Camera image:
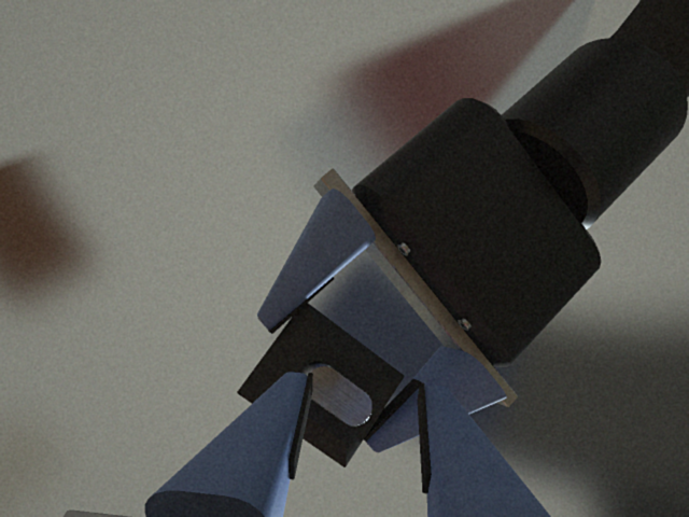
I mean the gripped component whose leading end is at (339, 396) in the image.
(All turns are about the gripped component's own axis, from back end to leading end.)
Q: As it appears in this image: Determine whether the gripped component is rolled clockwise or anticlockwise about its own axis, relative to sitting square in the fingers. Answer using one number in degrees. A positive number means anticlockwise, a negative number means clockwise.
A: +12
